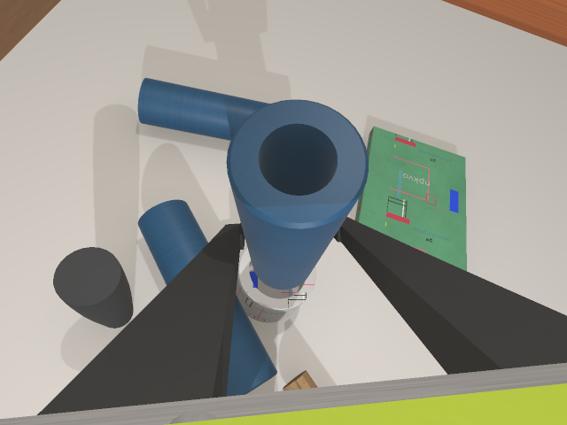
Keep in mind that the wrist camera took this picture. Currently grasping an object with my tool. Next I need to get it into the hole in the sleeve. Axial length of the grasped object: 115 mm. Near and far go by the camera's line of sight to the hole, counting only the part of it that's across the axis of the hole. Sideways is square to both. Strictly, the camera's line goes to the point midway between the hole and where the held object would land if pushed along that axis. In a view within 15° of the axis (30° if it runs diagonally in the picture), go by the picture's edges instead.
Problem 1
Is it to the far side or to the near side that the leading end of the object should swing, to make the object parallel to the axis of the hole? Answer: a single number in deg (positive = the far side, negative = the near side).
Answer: -13.9

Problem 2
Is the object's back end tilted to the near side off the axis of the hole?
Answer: yes

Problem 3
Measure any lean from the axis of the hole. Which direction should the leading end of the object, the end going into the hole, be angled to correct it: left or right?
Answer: left

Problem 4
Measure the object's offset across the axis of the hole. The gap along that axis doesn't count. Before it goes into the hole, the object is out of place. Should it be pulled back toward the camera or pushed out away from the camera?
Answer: Pushed out

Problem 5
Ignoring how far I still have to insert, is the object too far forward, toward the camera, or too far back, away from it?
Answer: It's too far forward.

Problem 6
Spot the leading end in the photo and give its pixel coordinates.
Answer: (282, 258)

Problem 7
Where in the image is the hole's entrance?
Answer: (278, 269)

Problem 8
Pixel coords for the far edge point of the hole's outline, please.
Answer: (291, 247)

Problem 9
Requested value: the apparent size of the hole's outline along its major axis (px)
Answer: 58

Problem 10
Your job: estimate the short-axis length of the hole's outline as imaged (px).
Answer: 54

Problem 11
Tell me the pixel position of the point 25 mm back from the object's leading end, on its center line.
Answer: (284, 247)

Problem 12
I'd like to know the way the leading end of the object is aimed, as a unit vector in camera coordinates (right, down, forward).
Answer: [-0.02, 0.30, 0.95]

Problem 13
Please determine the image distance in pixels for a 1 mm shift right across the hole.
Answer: 1.8

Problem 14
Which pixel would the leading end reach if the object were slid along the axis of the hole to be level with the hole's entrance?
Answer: (275, 270)

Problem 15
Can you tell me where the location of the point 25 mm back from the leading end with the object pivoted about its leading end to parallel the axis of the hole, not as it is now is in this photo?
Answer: (293, 238)
